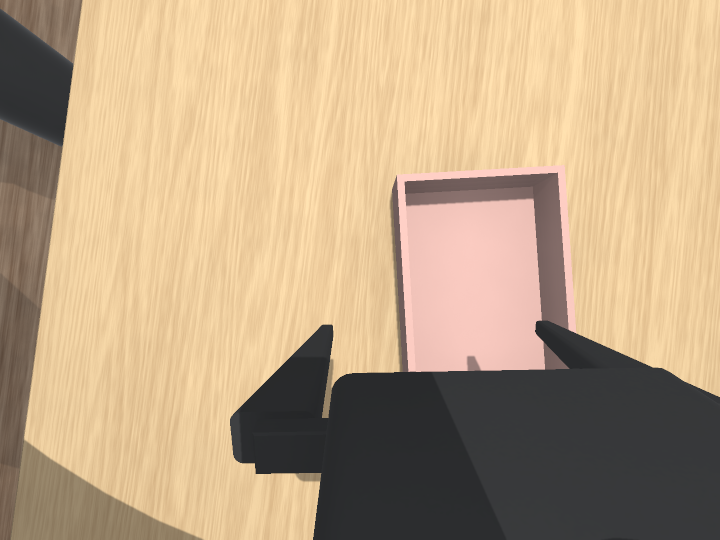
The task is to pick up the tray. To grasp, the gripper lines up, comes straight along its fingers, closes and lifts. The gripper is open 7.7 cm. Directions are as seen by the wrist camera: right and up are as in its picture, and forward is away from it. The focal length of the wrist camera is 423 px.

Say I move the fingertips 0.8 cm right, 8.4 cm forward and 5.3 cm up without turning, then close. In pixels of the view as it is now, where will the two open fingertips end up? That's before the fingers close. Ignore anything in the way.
[355, 219] and [488, 216]

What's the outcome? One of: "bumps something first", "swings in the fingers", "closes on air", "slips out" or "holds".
holds

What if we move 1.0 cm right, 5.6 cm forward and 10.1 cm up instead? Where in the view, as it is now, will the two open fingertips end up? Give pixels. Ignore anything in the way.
[359, 118] and [509, 115]

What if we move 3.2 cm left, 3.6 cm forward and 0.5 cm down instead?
[270, 330] and [435, 327]
